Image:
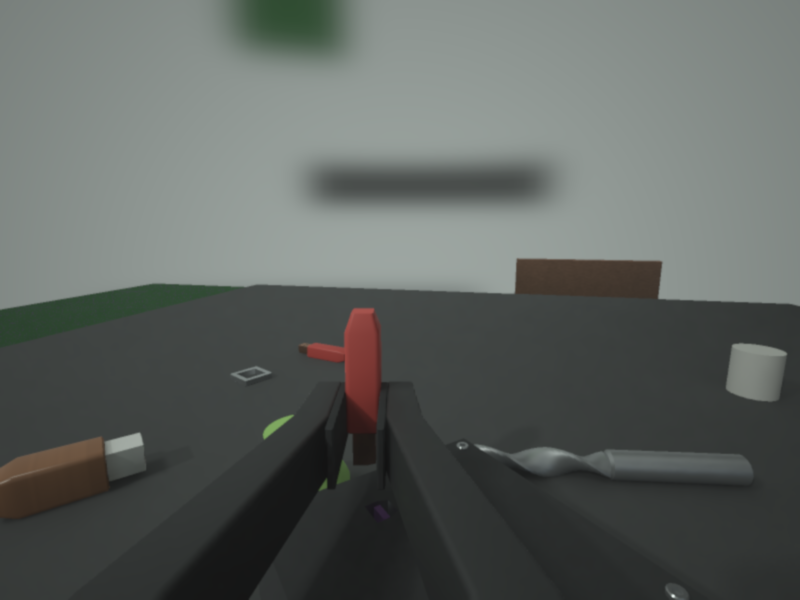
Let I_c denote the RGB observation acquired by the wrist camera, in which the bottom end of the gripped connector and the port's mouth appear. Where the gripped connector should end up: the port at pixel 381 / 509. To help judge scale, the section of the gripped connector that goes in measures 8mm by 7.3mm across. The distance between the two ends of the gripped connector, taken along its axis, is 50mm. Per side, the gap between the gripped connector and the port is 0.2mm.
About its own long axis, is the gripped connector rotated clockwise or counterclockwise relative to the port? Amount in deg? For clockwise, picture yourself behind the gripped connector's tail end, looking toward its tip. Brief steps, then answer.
Across its tip, its midline runs from (354, 459) to (376, 459)
Matched to the port, that would run from (355, 462) to (375, 455)
So it's rolled about 32° clockwise
Answer: clockwise, 32°
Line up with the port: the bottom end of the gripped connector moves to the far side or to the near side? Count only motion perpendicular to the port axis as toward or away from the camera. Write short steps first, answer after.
Tip at (365, 459), port at (381, 509)
Gap along the axis ≈ 9.8 mm
Pushed straight in, it lands at (365, 485)
Its miss has a component of 24.7 px to the far side
Scale that way ≈ 2.05 px/mm
Offset = 24.7 / 2.05 = 12.0 mm
Answer: near side
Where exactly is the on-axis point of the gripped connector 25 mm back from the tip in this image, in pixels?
(364, 387)
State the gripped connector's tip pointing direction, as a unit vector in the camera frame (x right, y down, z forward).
[0.00, 0.98, 0.18]
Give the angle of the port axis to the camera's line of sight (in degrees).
52°
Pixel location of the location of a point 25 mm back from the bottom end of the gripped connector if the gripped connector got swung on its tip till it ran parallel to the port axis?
(364, 387)
